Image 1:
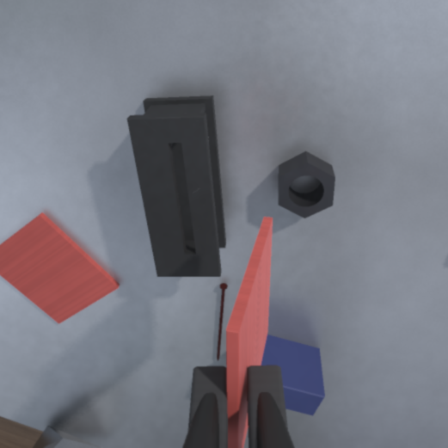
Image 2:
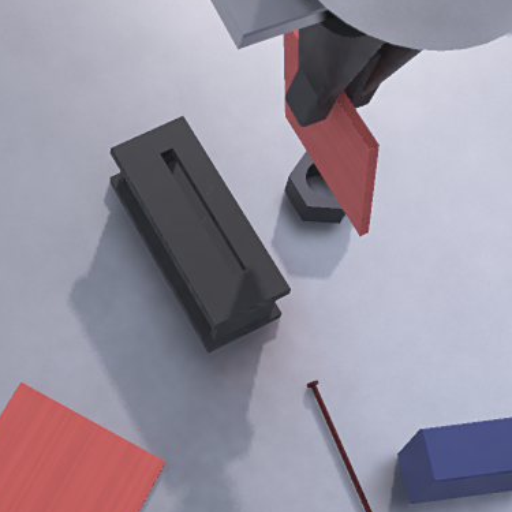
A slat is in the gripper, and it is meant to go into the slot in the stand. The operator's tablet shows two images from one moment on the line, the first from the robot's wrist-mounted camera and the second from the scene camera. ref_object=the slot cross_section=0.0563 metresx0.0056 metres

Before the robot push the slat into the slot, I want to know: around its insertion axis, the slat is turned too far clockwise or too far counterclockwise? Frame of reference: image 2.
Too far clockwise

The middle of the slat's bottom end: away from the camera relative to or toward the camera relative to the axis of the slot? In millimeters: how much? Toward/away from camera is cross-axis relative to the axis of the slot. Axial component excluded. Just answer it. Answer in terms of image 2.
Away, 12 mm

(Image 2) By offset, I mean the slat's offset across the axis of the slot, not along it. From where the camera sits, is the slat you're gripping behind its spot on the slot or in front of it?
Behind

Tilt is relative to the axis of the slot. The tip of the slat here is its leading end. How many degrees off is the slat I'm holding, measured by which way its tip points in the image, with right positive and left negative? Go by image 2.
8°

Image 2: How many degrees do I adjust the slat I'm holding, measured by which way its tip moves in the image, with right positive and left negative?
-8°
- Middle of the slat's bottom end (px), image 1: (266, 277)
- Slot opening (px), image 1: (183, 202)
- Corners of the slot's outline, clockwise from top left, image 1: (168, 143), (181, 142), (196, 253), (184, 253)
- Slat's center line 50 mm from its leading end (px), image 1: (240, 376)
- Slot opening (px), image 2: (202, 210)
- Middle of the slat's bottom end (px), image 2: (325, 173)
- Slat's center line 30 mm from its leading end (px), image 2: (327, 130)
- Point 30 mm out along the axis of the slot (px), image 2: (208, 172)
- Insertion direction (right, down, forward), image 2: [0.01, 0.42, 0.91]
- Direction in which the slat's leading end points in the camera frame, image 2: [0.16, 0.42, 0.89]
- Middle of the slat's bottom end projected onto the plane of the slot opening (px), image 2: (312, 209)
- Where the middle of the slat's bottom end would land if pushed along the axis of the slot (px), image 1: (267, 236)

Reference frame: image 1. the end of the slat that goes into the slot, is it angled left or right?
right
